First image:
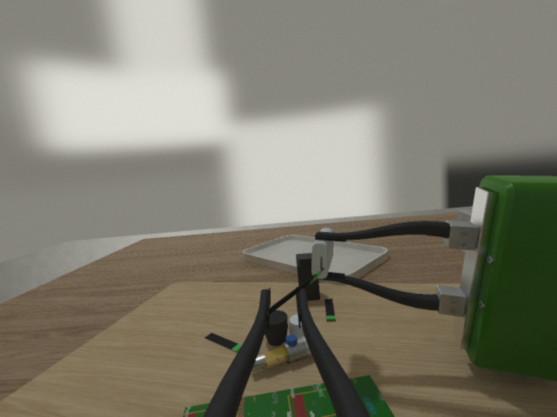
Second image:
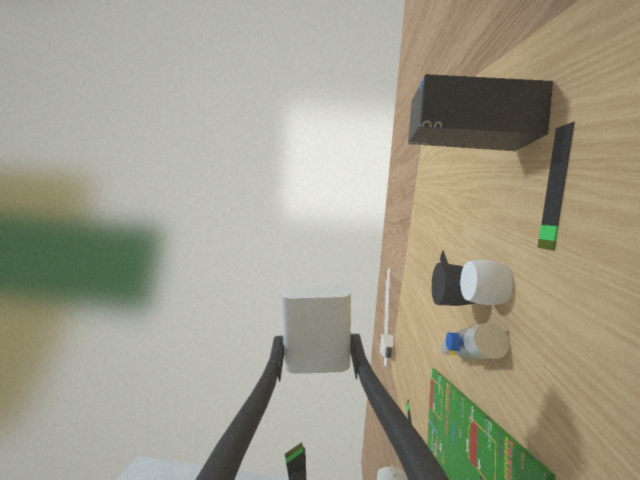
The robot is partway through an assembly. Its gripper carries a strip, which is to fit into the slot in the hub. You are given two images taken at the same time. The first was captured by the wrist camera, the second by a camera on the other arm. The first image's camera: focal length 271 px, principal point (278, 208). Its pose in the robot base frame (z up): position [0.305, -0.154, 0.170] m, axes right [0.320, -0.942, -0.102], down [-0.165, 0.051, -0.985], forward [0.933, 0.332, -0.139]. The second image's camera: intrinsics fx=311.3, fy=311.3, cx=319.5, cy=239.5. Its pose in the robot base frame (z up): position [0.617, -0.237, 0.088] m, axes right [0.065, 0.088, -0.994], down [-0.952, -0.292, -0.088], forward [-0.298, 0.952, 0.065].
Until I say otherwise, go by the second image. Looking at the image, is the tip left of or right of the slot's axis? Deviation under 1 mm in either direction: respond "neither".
left

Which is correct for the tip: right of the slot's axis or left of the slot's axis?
left

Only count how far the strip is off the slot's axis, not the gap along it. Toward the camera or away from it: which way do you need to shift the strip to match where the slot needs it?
Away

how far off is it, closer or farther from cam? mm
closer, 5.6 mm

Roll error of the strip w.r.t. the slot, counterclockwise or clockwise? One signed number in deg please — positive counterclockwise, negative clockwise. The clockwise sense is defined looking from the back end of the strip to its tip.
-31

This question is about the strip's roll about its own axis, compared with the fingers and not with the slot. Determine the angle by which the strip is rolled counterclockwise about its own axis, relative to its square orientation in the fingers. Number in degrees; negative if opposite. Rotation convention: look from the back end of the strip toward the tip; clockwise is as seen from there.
-32

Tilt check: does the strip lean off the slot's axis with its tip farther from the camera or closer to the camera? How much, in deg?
closer, 20 deg

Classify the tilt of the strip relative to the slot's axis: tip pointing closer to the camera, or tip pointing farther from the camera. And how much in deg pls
closer, 20 deg

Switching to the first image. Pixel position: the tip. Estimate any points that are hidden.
(320, 273)

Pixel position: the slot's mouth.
(321, 263)

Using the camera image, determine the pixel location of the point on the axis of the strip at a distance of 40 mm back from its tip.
(282, 301)

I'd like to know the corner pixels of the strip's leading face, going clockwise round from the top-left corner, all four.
(323, 267), (324, 268), (317, 278), (316, 277)

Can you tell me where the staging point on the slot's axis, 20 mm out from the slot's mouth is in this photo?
(316, 274)

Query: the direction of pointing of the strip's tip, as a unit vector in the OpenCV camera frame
[0.62, -0.20, 0.76]

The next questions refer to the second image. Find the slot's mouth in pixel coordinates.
(320, 366)

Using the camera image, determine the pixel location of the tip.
(293, 448)

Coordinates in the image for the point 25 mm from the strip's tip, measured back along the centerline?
(295, 466)

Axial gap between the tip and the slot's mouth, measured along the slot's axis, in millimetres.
43.8 mm

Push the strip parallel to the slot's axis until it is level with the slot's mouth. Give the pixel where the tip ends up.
(289, 376)

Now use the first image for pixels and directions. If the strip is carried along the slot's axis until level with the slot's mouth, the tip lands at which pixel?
(329, 247)

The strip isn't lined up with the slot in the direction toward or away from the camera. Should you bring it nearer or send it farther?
Farther

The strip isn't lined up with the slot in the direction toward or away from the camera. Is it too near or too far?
Too near
